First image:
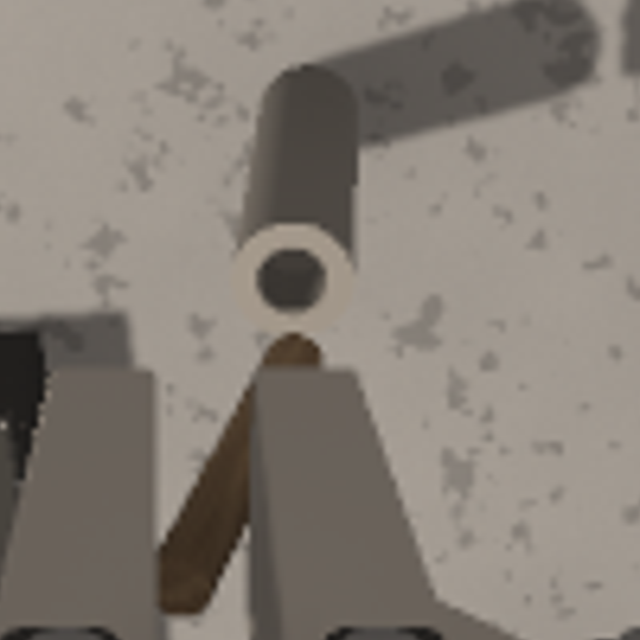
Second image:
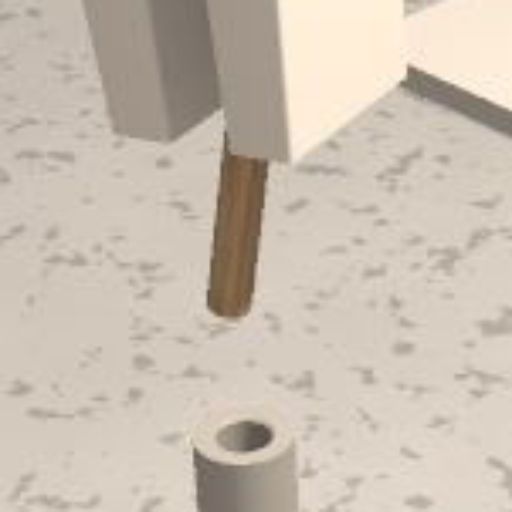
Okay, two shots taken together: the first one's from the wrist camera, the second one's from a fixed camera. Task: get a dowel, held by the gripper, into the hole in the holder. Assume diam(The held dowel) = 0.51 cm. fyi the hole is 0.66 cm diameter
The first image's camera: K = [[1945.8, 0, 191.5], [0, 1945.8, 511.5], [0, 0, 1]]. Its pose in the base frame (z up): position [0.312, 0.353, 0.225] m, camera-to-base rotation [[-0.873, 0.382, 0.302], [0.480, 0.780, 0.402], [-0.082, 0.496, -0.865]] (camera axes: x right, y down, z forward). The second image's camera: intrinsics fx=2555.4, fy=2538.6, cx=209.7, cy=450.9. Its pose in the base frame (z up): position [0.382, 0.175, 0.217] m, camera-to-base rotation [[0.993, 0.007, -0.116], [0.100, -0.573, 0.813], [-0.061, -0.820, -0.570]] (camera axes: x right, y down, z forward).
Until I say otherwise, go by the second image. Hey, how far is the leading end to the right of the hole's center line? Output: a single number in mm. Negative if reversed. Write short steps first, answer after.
Leading end at (228, 305), hole at (243, 434)
Gap along the axis ≈ 17.4 mm
Pushed straight in, it lands at (237, 432)
Its miss has a component of 5.8 px to the left
Scale that way ≈ 8.67 px/mm
Offset = 5.8 / 8.67 = 0.7 mm
=> -0.7

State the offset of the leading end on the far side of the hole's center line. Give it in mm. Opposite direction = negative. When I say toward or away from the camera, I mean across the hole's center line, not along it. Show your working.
The second image: leading end at (228, 305), hole at (243, 434)
The first image: leading end at (294, 359), hole at (292, 281)
Let g be the gap along the axis, d the offset away from the second image's camera, and s the offset to the right in the second image
s ≈ -0.7 mm
In the second image it looks 14.7 mm out along the axis: 0.82 g + 0.57 d = 14.7
In the first image it looks 0.8 mm across the axis (right is positive): 0.64 d - 0.77 s = 0.8
Solving: g = 17.6 mm, d = 0.4 mm
=> 0.4

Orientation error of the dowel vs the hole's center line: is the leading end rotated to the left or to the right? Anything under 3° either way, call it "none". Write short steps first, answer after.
Leading end at (228, 305)
10 mm back along its center line: (237, 232)
If it were straight, that would be at (223, 227)
The difference has a component of 13.0 px to the right
At about 9.16 px/mm, that's 13.0 / 9.16 = 1.4 mm
Its tail end leans asin(1.4 / 10) = 8° that way, so its leading end points to the left
=> left

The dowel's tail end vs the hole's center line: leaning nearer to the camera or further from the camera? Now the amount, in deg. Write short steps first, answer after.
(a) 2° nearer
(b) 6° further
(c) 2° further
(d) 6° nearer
If it were straight, the dowel would be seen about 59° from end-on
It's seen about 53° from end-on
Its tail end leans 59 - 53 = 6° nearer to the camera, so its leading end points further from the camera
=> d
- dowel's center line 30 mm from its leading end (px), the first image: (210, 523)
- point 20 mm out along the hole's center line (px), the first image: (284, 371)
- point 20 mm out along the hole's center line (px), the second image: (233, 287)
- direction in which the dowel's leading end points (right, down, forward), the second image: [-0.08, 0.76, 0.65]
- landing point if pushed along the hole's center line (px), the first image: (301, 281)

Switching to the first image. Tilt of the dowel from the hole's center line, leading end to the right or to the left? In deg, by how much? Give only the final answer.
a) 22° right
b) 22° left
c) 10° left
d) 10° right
d

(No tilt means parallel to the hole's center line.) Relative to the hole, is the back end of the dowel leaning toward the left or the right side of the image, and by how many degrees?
Toward the left side, 10 degrees
